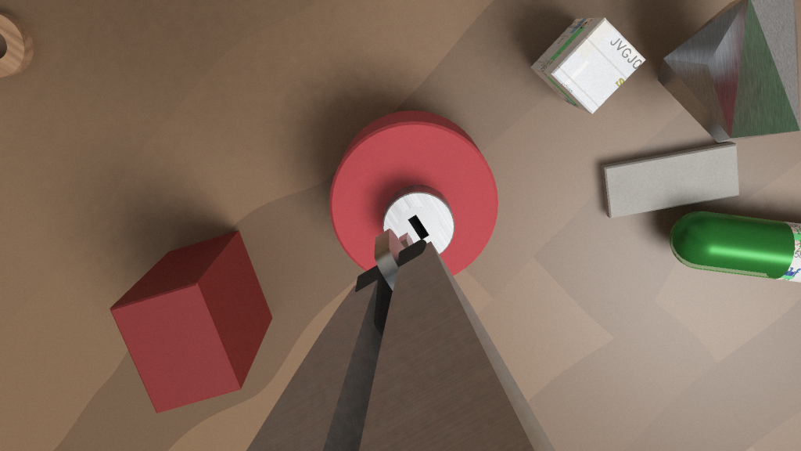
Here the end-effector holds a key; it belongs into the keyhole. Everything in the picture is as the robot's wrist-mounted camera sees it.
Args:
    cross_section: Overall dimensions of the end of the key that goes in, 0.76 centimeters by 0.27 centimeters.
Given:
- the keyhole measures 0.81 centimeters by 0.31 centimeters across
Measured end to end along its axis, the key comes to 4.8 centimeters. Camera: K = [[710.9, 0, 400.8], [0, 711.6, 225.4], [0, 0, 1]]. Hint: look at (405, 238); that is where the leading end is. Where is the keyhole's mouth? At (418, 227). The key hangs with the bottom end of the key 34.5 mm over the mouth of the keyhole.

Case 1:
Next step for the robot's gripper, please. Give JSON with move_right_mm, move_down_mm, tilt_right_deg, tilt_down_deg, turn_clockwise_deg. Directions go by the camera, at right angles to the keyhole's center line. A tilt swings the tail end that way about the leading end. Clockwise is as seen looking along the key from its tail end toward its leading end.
{"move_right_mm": 4.4, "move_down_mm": 6.7, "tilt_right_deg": -1, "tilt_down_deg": 1, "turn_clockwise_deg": -1}
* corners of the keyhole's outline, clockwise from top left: (407, 219), (416, 214), (429, 235), (421, 240)
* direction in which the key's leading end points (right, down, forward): [-0.02, -0.26, 0.97]
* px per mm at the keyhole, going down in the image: 3.0
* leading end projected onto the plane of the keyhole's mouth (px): (404, 207)
